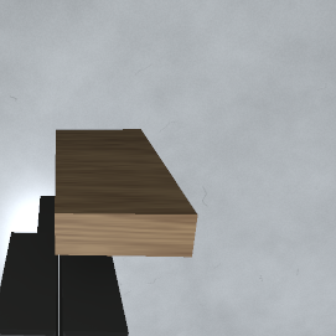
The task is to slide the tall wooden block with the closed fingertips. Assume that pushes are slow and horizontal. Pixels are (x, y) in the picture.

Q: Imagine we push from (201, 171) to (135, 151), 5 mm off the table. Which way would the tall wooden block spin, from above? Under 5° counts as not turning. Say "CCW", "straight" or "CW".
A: straight
